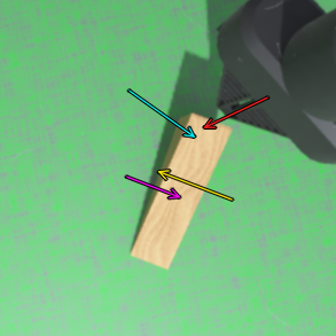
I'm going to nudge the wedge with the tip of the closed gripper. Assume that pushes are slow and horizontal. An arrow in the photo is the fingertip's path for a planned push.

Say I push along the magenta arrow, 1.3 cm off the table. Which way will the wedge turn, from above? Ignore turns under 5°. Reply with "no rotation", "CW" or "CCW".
CCW
